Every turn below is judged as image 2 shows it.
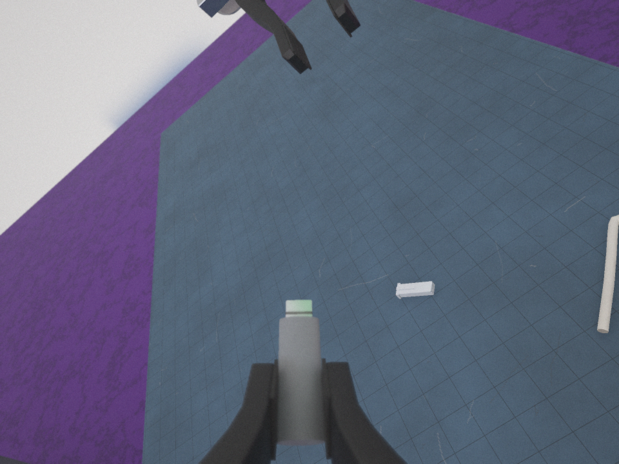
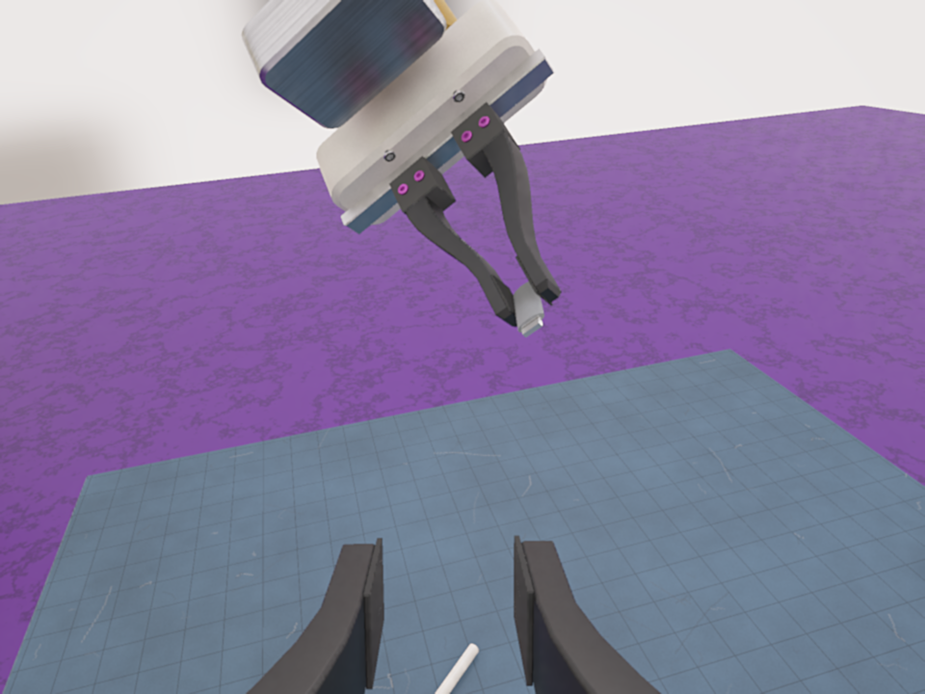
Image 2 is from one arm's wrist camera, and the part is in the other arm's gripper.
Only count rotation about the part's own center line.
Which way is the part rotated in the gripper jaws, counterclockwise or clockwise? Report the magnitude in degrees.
0 degrees
